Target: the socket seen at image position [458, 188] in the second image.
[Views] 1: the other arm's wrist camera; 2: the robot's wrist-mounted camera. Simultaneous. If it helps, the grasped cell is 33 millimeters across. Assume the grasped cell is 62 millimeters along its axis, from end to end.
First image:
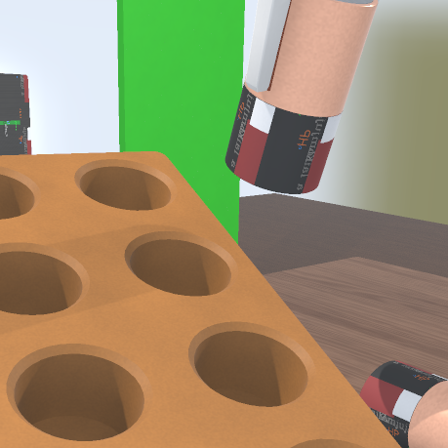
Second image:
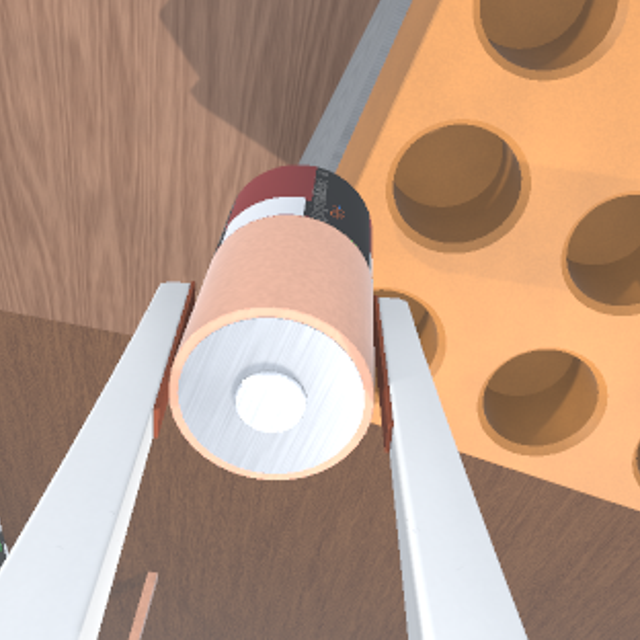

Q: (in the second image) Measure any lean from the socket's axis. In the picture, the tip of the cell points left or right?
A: right

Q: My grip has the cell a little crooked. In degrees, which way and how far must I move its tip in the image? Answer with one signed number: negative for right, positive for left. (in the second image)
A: 3°

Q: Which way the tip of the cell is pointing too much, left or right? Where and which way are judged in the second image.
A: It points too much to the right.

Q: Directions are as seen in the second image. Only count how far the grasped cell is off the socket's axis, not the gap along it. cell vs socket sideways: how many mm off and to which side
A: 39 mm, left
